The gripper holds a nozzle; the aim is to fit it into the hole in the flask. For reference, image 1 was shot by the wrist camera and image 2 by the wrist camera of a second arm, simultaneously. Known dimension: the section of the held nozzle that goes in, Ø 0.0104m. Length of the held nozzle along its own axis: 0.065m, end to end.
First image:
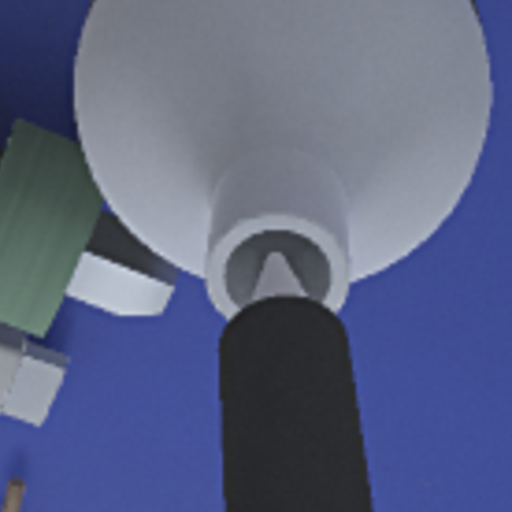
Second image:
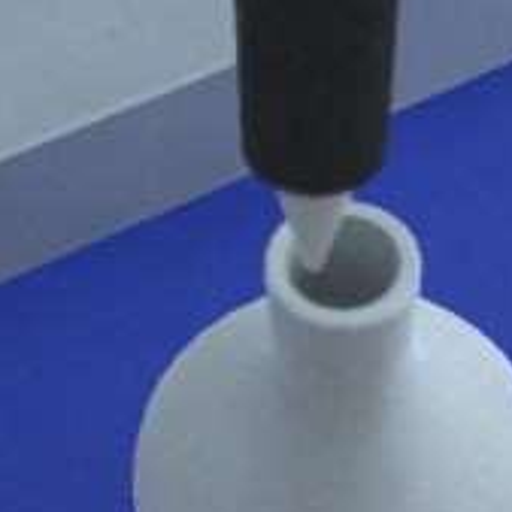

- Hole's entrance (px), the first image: (277, 277)
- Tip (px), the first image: (275, 259)
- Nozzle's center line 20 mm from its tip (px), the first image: (284, 358)
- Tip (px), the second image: (313, 265)
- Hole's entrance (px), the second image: (342, 261)
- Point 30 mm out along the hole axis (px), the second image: (343, 73)
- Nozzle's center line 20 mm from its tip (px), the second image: (314, 130)
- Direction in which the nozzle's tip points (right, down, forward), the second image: [-0.03, 0.54, 0.84]
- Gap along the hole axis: 2.9 mm
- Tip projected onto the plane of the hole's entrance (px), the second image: (313, 280)
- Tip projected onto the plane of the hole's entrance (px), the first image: (275, 247)

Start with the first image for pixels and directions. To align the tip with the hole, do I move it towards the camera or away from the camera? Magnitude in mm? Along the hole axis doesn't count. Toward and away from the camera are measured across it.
Away, 4.2 mm

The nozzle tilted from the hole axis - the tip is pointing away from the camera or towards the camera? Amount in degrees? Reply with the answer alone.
Towards, 4°

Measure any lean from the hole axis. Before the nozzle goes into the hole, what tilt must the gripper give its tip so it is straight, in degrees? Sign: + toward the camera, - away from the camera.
-4°

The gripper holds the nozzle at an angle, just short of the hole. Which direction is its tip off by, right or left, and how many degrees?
Left, 4 degrees
